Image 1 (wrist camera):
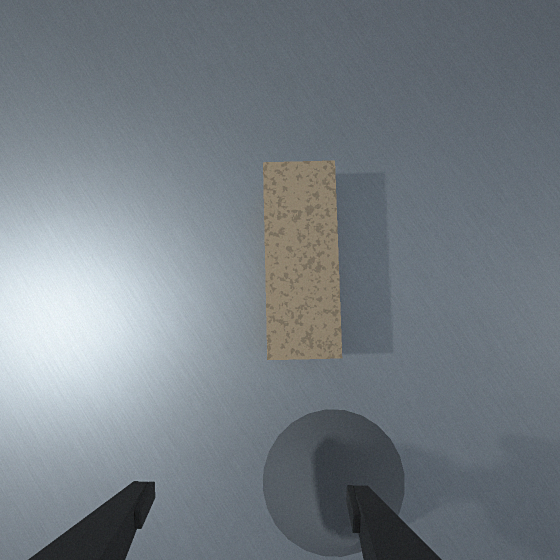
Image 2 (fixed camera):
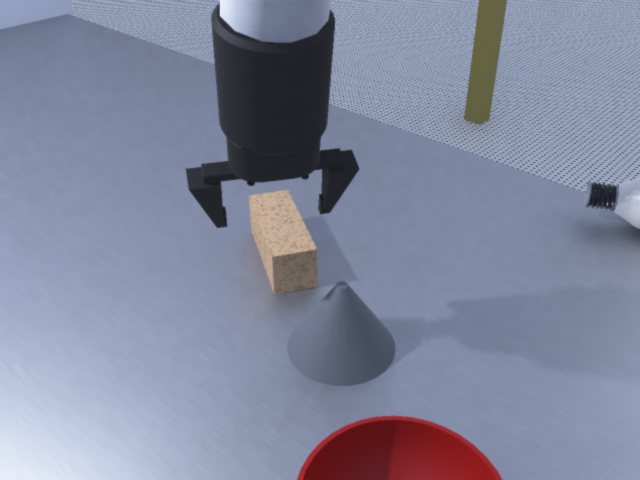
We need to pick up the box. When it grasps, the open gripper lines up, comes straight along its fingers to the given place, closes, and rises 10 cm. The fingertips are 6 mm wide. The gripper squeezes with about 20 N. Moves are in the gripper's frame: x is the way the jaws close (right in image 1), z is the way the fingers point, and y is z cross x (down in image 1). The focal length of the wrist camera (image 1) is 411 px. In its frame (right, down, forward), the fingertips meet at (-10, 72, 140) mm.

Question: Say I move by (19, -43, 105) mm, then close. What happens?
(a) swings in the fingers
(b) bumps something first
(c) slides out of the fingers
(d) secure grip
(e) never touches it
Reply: d

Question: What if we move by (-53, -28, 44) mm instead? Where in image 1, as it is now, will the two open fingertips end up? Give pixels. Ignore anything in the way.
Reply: (63, 360) and (212, 363)
